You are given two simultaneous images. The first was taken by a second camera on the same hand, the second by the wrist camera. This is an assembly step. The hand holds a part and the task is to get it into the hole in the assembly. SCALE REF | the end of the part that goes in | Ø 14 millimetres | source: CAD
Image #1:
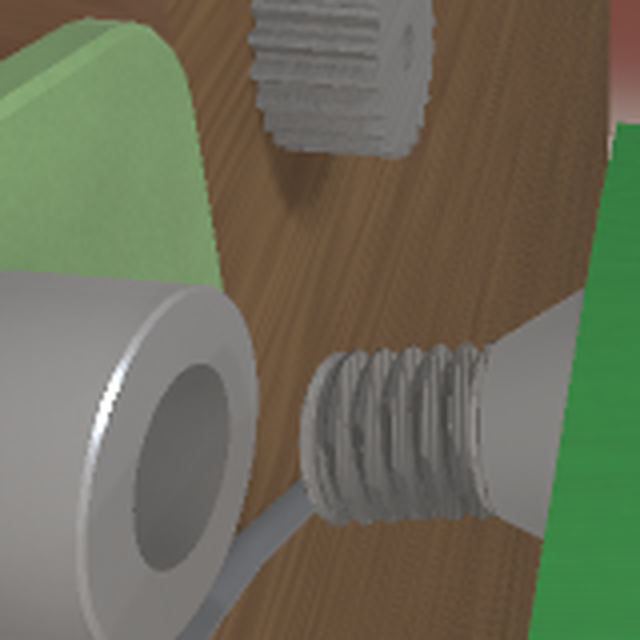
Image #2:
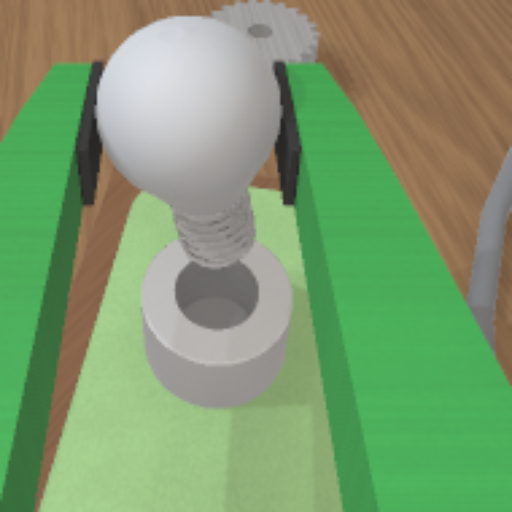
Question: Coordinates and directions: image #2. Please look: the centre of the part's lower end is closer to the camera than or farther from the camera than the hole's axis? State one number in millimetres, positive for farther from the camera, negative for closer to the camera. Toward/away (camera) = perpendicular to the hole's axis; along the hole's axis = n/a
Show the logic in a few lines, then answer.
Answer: Image #2: leading end at (218, 237), hole at (216, 290)
Image #1: leading end at (334, 436), hole at (186, 464)
Let g be the gap along the axis, d the offset away from image #2's camera, and s the offset to the right in image #2
s ≈ 0.0 mm
In image #2 it looks 8.9 mm out along the axis: 0.56 g + 0.83 d = 8.9
In image #1 it looks 10.4 mm out along the axis: 0.92 g + 0.25 d + 0.31 s = 10.4
Solving: g = 10.3 mm, d = 3.8 mm
So: 3.8

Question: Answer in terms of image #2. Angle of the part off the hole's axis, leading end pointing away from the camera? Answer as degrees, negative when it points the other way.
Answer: 0

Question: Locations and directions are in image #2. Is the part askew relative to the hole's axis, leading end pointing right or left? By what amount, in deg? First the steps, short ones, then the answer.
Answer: Leading end at (218, 237)
30 mm back along its center line: (189, 113)
If it were straight, that would be at (223, 113)
The difference has a component of 33.5 px left
At about 6.44 px/mm, that's 33.5 / 6.44 = 5.2 mm
Its tail end leans asin(5.2 / 30) = 10° that way, so its leading end points right
So: 10° right

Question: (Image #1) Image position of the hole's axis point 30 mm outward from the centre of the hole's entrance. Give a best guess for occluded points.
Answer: (573, 493)

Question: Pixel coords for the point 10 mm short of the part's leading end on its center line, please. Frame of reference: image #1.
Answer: (456, 430)

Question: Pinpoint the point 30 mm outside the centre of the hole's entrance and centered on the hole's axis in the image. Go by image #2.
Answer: (220, 177)

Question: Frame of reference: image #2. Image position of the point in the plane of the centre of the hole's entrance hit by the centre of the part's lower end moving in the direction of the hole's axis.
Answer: (217, 272)

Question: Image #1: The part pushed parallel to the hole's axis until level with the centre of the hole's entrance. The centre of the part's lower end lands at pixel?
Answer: (206, 427)

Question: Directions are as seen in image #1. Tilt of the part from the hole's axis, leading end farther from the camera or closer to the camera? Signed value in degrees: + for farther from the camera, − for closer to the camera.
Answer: 7
